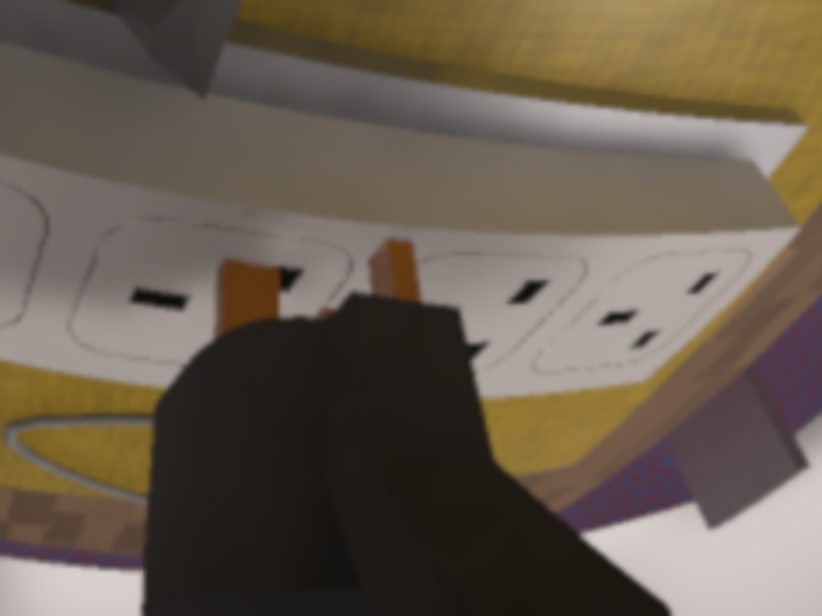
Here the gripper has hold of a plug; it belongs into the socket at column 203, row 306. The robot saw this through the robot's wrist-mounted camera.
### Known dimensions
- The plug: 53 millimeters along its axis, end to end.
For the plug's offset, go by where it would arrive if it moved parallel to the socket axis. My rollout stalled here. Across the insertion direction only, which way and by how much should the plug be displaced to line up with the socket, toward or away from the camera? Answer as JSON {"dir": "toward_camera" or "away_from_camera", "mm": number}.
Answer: {"dir": "away_from_camera", "mm": 18}

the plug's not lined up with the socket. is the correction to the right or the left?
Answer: to the left

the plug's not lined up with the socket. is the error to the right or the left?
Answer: to the right

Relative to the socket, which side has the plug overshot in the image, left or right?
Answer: Right

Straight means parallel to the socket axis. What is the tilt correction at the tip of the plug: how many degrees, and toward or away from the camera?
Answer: 3° away from the camera

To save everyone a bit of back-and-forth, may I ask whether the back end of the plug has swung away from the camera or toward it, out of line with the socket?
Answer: Away

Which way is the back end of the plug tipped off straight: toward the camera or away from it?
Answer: The back end is tipped away from the camera.

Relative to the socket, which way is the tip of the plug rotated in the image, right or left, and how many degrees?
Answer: Right, 5 degrees

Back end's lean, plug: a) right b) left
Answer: b

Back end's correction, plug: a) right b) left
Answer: a
